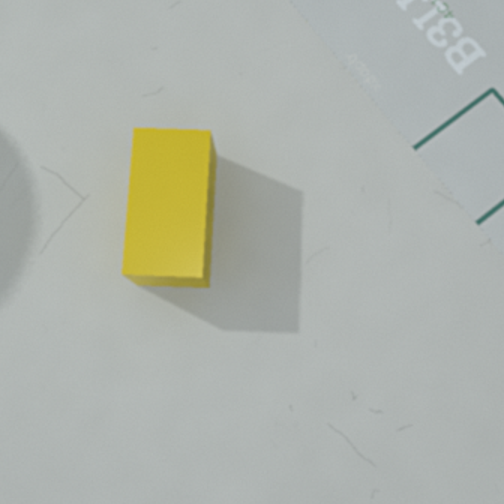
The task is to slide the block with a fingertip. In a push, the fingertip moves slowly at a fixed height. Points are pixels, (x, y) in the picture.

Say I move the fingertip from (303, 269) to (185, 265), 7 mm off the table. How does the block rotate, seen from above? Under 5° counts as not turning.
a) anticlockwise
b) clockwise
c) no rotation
b
